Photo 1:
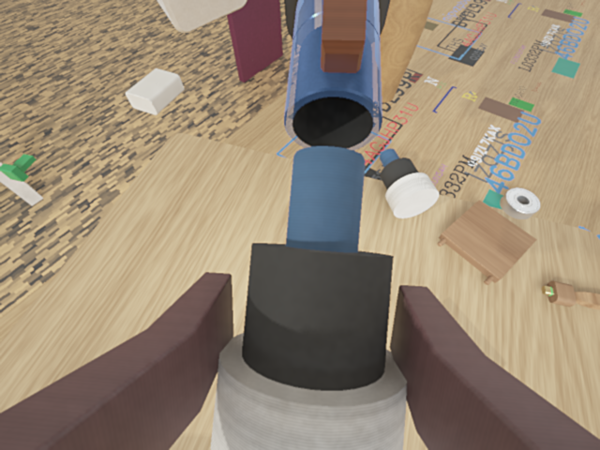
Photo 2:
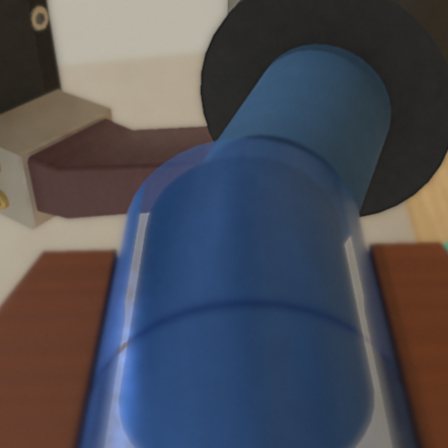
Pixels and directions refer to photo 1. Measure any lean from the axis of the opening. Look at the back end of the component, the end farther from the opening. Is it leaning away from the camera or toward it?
Away
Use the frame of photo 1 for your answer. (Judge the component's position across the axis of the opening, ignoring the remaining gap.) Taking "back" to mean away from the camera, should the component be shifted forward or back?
forward
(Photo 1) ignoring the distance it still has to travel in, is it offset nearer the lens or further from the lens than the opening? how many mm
further from the lens, 3.1 mm
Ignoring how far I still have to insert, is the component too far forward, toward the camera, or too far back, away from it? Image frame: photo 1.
It's too far back.
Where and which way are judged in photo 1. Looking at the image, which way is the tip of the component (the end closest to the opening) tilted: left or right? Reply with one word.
right
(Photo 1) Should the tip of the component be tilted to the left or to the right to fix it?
The tip should be tilted to the left.
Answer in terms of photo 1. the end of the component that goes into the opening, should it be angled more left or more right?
left
